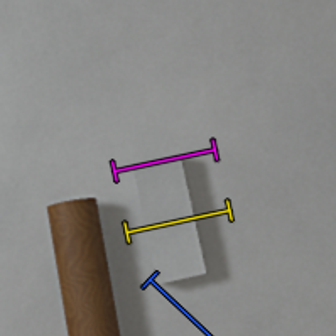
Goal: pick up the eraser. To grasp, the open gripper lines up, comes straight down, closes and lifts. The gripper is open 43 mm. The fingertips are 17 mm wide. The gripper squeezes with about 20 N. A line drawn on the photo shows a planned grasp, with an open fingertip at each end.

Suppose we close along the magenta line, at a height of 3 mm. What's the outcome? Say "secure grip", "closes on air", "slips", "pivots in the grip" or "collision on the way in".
secure grip
